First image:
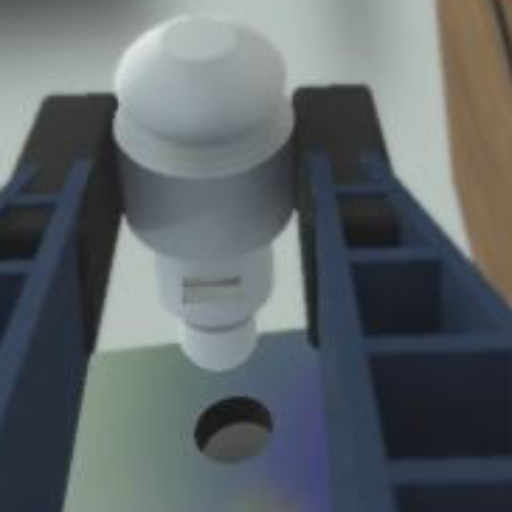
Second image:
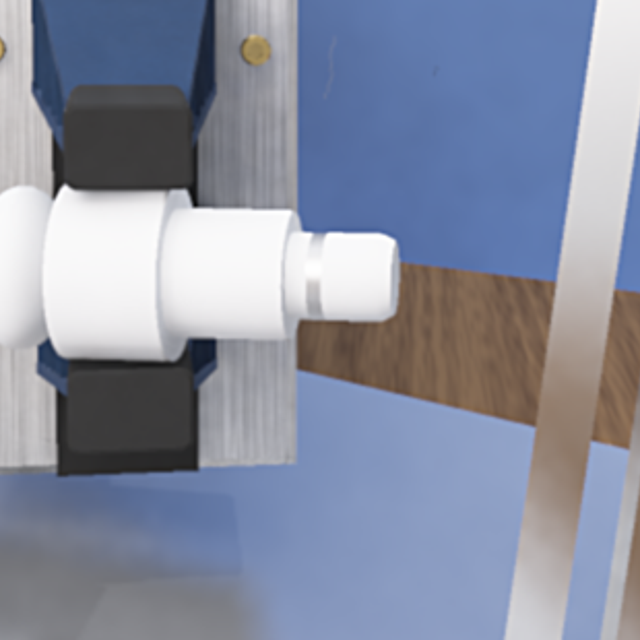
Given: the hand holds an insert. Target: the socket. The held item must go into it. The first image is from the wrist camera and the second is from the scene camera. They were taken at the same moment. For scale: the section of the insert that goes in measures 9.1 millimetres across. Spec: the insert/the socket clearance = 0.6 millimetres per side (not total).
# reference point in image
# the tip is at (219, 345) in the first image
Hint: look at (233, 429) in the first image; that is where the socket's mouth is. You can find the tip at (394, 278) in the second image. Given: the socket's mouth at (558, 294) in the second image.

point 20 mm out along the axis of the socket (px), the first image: (206, 324)
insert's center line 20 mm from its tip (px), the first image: (211, 222)
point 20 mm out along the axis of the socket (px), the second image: (369, 266)
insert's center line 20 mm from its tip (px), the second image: (206, 273)
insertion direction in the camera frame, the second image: [0.99, 0.15, -0.03]
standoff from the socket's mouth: 17 mm
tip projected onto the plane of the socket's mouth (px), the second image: (557, 302)
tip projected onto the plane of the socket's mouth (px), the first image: (242, 435)

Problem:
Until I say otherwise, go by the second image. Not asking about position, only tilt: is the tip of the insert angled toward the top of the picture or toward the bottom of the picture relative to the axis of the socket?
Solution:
up

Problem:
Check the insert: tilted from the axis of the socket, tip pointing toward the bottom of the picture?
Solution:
no

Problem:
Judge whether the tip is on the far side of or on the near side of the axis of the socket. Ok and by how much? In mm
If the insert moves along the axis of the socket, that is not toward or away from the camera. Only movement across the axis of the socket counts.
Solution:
1 mm to the far side

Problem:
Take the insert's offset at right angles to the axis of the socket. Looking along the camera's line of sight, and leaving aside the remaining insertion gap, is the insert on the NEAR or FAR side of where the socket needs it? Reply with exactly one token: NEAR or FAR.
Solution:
FAR

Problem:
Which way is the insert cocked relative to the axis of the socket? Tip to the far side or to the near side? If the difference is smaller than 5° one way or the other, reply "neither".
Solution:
neither

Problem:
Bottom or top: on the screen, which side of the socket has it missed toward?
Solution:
bottom

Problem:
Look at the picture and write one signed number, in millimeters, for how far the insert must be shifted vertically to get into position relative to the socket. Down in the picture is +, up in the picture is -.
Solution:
-1 mm
